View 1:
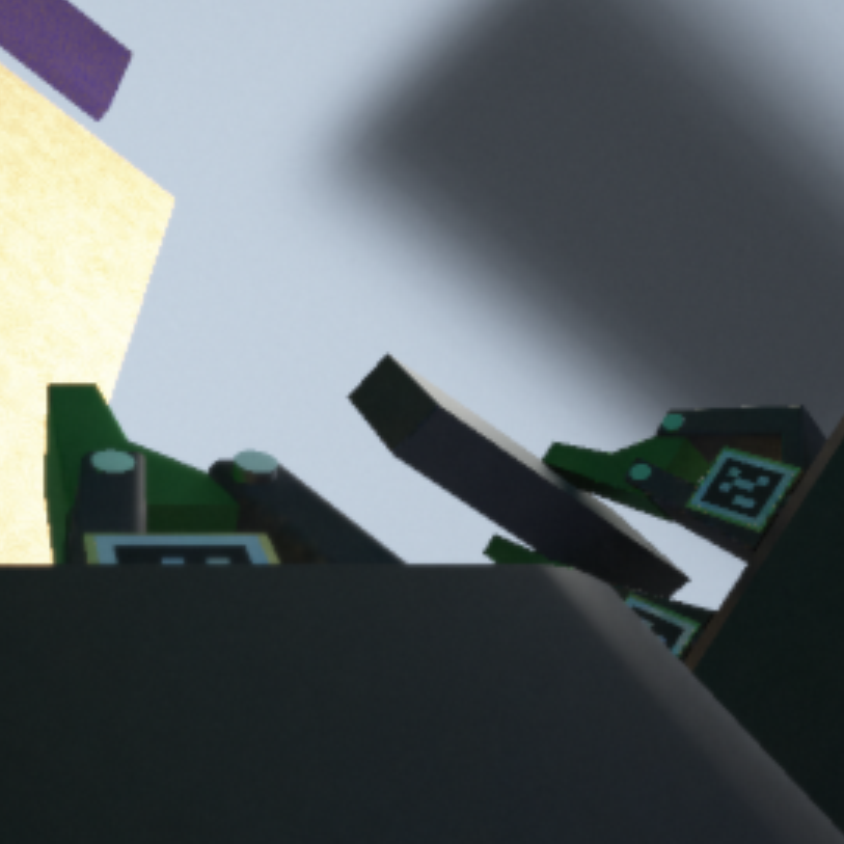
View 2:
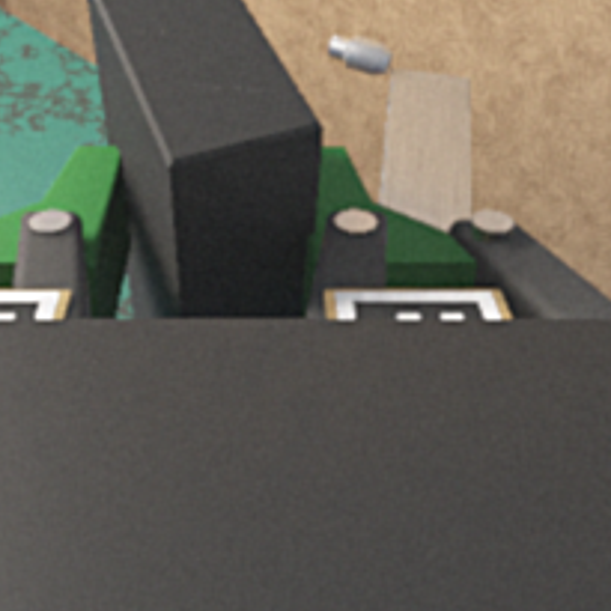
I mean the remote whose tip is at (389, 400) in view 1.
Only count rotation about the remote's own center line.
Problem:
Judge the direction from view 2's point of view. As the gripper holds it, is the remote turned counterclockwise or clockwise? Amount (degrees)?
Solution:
Counterclockwise, 20 degrees
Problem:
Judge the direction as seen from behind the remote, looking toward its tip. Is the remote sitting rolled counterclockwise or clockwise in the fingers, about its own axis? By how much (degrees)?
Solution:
Counterclockwise, 20 degrees
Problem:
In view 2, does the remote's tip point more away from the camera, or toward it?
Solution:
Away
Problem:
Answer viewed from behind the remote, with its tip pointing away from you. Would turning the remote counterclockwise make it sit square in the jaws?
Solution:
No
